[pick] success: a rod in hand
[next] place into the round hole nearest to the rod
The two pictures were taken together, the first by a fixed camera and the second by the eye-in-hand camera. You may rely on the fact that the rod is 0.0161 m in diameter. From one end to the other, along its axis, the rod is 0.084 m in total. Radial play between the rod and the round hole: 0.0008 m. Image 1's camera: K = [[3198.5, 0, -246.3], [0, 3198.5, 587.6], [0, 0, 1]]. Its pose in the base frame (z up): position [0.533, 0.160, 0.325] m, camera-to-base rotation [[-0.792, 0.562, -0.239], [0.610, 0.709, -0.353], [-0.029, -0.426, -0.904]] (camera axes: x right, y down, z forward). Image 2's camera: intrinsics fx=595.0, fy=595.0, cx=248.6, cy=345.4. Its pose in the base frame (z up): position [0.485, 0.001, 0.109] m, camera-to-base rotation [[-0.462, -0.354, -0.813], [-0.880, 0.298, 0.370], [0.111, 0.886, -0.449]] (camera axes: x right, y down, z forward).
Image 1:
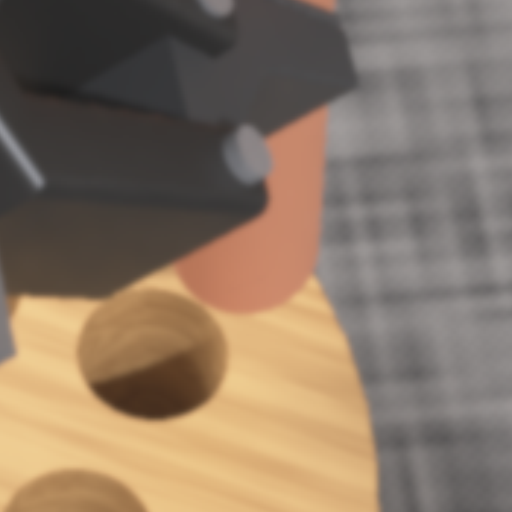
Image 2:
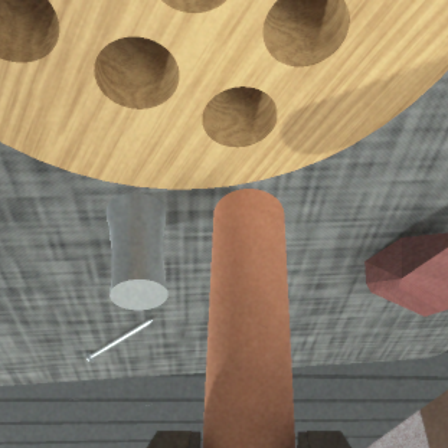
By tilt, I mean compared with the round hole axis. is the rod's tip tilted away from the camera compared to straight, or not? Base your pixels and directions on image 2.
yes
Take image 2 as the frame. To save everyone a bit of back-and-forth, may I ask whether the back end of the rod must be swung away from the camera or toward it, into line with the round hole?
Away
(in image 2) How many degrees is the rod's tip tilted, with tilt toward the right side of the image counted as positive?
6°
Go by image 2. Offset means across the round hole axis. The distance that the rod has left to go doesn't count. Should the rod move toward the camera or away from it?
toward
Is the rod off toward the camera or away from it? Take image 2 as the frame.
away
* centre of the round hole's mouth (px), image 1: x=152, y=354
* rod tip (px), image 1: x=244, y=246
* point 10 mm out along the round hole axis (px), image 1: x=159, y=310
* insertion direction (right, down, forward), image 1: [0.03, 0.43, 0.90]
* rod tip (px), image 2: x=249, y=216
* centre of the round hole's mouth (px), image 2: x=240, y=118
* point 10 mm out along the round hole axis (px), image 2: x=244, y=150
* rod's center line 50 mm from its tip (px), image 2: x=249, y=410
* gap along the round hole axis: 21.9 mm
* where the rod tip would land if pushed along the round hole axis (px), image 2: x=239, y=145
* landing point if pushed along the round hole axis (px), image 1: x=223, y=344
